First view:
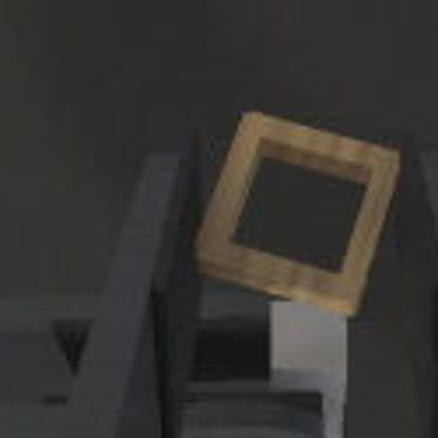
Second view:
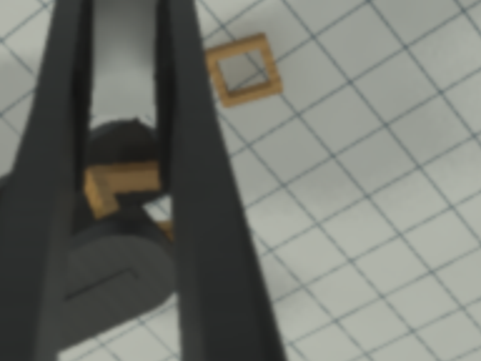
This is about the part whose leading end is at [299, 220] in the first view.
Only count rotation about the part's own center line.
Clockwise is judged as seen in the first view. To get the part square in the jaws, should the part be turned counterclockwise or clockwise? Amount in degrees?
counterclockwise, 18°
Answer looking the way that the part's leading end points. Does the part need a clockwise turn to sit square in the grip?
no
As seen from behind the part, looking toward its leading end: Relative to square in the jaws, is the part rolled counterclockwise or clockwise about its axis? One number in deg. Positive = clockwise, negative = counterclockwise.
18
